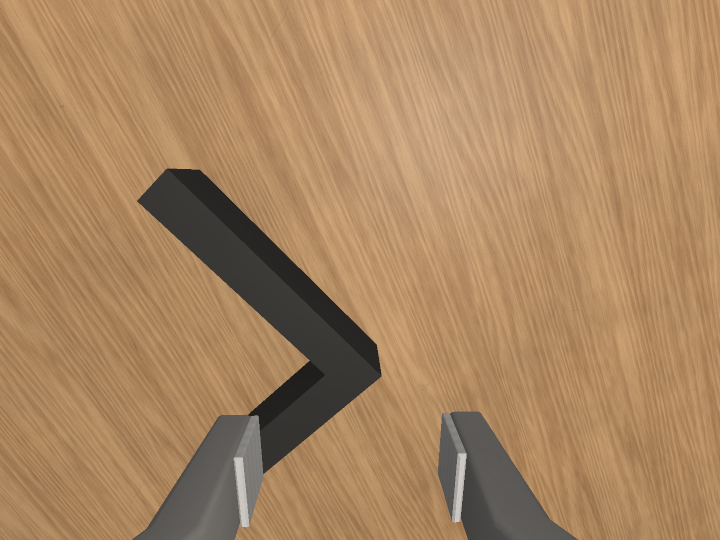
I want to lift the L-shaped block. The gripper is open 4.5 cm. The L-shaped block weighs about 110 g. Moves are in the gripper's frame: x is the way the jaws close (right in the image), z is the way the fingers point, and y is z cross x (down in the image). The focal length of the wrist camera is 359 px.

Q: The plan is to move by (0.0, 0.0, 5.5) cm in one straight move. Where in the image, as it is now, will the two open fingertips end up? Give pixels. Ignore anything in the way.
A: (294, 345) and (406, 344)

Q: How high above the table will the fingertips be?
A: 3.9 cm

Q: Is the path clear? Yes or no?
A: Yes

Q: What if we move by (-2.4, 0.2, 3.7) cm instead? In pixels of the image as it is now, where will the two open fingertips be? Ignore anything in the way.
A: (217, 375) and (345, 374)

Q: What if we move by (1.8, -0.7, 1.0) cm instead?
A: (334, 395) and (495, 393)
